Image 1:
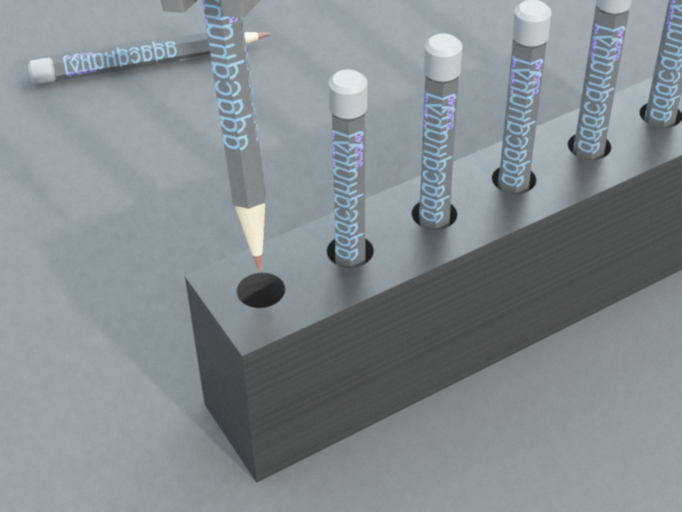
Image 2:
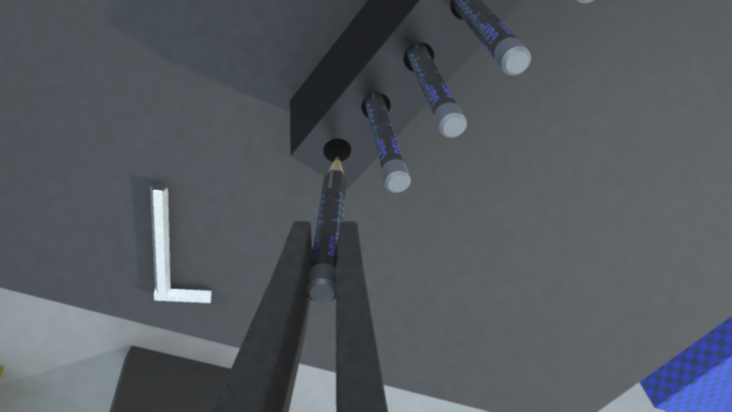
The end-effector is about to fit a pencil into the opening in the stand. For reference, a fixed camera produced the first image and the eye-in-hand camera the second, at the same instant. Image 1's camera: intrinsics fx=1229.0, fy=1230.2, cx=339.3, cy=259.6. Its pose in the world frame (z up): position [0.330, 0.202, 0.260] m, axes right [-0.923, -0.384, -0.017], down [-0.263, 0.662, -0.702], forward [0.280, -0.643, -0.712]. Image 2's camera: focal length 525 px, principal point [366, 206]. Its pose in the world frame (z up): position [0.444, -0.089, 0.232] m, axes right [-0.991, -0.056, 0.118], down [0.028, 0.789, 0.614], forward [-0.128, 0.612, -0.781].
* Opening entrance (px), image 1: [260, 290]
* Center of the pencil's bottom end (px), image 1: [259, 269]
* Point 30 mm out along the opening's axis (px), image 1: [252, 197]
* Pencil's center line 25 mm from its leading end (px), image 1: [246, 178]
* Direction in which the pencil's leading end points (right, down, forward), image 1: [0.08, 0.82, 0.57]
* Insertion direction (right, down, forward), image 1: [0.02, 0.70, 0.71]
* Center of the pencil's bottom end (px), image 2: [337, 157]
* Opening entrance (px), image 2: [337, 150]
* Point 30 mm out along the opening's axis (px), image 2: [343, 193]
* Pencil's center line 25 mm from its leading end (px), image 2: [334, 185]
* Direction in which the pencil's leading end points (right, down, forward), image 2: [0.00, -0.49, 0.87]
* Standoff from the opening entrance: 6.1 mm
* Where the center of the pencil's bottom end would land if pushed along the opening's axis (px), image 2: [336, 149]
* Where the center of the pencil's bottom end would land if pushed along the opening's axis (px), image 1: [260, 287]
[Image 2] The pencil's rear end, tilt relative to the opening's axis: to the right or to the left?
Left
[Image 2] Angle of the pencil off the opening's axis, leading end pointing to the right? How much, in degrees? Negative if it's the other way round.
+5.9
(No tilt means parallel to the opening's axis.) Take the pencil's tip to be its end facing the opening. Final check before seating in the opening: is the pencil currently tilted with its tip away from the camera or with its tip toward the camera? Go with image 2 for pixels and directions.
It is tilted with its tip 9.3° away from the camera.
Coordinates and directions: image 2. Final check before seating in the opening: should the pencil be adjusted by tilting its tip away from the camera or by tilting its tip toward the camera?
It should be adjusted by tilting its tip 9.3° toward the camera.
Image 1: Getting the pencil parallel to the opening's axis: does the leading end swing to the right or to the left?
Left
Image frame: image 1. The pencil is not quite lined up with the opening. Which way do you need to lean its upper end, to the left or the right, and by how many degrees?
To the right, 2.3°
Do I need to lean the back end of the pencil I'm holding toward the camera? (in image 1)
Yes.
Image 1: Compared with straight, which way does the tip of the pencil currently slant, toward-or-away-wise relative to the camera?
Toward the camera
